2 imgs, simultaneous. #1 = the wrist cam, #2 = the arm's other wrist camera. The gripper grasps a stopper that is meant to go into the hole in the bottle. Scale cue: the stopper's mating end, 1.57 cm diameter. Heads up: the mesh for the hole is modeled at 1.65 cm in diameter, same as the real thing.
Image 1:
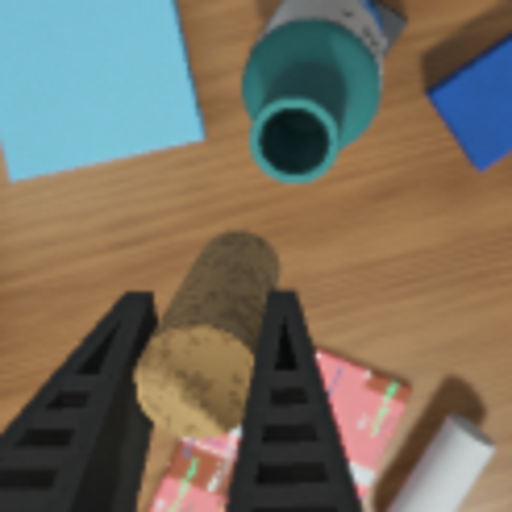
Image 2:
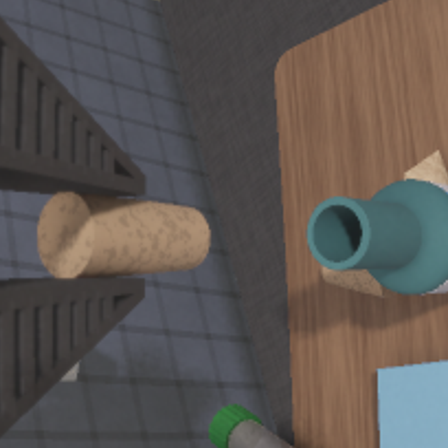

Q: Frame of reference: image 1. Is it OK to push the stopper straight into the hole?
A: Not yet. Shift the stopper 2.1 mm to the right and 1.7 mm nearer to the camera. Then push it straight in.
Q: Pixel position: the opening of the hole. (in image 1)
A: (294, 141)
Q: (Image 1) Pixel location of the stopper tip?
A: (239, 269)
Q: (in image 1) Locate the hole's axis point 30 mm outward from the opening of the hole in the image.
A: (279, 186)
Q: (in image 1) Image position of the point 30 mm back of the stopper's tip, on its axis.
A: (205, 362)
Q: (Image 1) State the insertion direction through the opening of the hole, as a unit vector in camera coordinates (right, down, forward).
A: [-0.02, -0.24, 0.97]
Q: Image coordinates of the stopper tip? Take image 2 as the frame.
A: (185, 238)
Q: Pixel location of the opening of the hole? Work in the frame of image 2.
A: (336, 233)
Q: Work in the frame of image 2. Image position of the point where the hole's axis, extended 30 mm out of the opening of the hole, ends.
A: (278, 230)
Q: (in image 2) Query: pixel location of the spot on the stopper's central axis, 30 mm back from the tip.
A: (84, 235)
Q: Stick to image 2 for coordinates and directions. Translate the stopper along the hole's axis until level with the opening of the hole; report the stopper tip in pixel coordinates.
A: (339, 242)
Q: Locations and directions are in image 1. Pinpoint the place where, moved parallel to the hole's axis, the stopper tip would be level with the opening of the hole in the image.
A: (283, 145)
